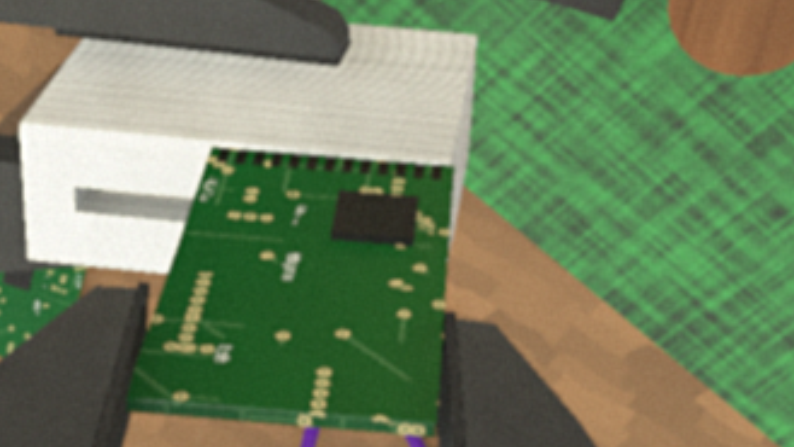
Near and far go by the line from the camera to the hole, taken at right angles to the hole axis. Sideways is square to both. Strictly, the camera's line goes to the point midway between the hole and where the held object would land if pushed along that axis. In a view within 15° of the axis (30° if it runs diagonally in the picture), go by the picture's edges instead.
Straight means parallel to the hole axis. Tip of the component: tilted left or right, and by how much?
Left by 4°

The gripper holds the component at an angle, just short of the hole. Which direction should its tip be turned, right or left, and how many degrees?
Right, 4 degrees

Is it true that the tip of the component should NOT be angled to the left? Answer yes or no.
yes

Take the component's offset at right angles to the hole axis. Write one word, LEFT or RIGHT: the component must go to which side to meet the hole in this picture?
LEFT

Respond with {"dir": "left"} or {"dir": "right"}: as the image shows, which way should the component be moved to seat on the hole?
{"dir": "left"}

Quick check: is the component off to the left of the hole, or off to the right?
It's off to the right.

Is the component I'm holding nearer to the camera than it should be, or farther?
It's nearer than it should be.

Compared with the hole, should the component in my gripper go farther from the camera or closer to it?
It should go farther from the camera.

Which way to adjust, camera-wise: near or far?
Far.

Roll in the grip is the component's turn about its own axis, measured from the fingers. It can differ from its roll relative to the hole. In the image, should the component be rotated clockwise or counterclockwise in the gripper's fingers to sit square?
clockwise
